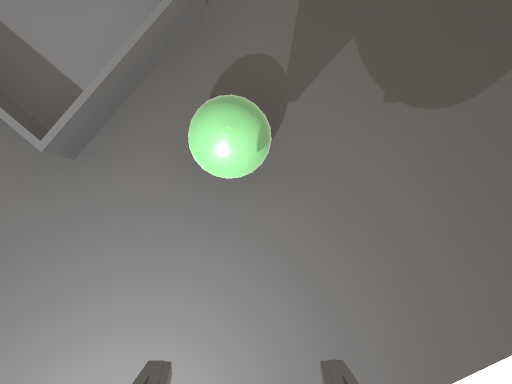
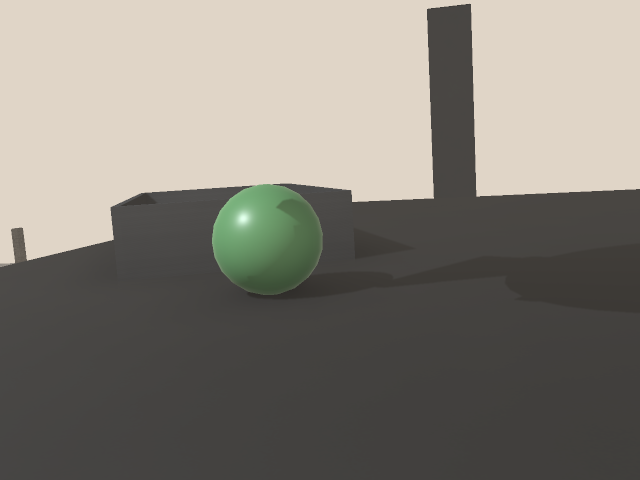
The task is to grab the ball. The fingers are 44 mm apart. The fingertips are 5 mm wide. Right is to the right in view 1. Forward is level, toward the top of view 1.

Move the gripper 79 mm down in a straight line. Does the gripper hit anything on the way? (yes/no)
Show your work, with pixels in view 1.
Path of the gripper's tip: [246, 366] to [246, 298]
Height above the table: 115 mm to 37 mm
Nothing is in the way.
Answer: no
